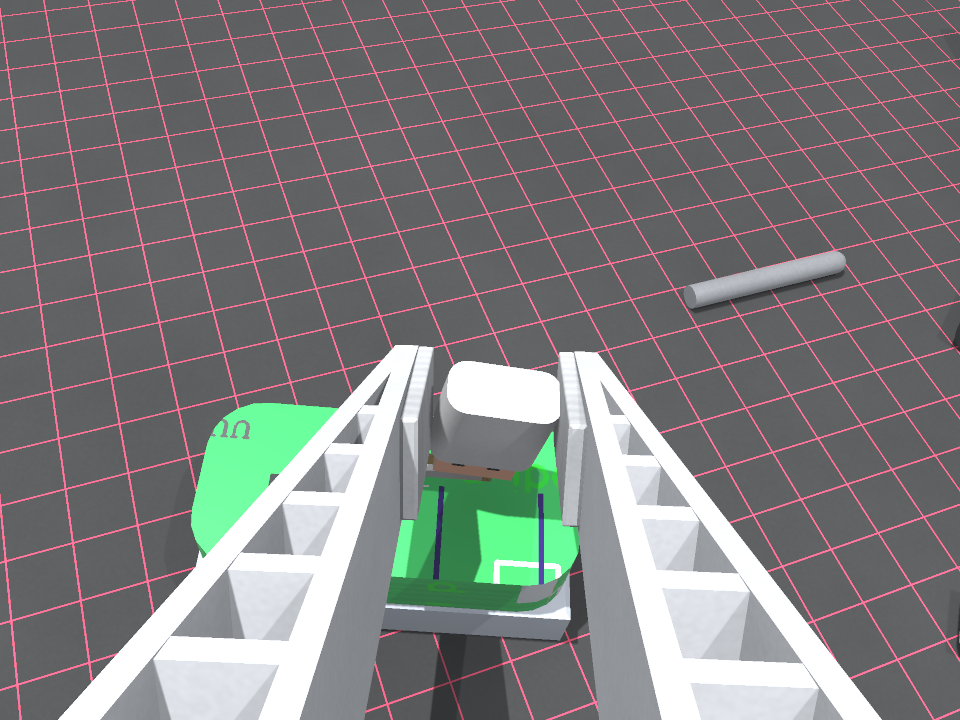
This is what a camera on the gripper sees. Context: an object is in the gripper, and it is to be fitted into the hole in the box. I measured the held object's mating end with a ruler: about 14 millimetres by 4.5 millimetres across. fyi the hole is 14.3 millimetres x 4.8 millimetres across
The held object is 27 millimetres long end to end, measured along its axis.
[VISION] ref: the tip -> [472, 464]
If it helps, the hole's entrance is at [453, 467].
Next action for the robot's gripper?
Swing the object's top 6 degrees left and 4 degrees away from the camera, pivoting on its tip. Move the object 3.3 mm left and 2.1 mm away from the camera. Then push it straight in.
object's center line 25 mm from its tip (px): [502, 399]
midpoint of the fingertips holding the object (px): [494, 393]
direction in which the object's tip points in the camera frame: [-0.19, 0.50, 0.85]
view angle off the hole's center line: 28 degrees
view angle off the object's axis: 26 degrees
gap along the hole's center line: 6.0 mm
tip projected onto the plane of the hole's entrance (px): [469, 480]
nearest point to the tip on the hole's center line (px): [455, 451]
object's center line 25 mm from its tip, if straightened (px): [486, 387]
